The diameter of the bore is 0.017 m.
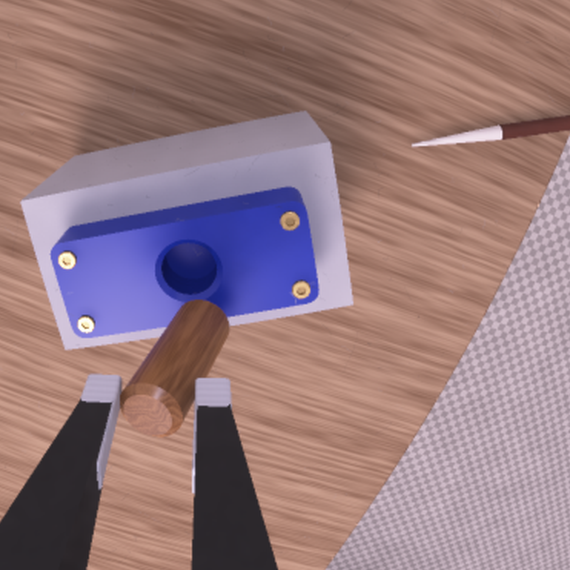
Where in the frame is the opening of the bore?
(188, 271)
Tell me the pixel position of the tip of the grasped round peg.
(204, 320)
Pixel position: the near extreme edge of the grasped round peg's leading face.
(207, 303)
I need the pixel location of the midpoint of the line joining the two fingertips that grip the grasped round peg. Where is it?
(158, 388)
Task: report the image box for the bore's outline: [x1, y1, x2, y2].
[160, 245, 216, 297]
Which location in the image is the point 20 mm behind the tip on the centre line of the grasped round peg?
(183, 356)
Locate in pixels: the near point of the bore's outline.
(192, 245)
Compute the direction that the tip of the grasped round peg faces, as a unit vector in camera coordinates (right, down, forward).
[0.31, -0.36, 0.88]
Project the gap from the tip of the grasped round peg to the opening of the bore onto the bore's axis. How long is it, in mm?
6 mm
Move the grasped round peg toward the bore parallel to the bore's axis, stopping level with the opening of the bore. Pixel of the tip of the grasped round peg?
(205, 312)
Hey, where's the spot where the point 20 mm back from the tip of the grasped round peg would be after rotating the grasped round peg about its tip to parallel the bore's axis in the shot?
(200, 353)
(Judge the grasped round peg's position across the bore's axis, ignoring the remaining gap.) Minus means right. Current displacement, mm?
-7 mm
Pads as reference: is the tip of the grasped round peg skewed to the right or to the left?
Right
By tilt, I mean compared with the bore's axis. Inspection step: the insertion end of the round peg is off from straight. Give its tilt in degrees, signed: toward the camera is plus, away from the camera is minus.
6.7°
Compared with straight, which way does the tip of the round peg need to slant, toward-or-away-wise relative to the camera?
Away from the camera
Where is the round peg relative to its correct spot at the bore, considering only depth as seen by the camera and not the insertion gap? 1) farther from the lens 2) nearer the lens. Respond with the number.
1
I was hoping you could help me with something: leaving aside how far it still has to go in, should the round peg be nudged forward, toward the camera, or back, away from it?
forward
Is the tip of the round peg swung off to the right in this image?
Yes.
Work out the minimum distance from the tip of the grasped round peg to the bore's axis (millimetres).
15
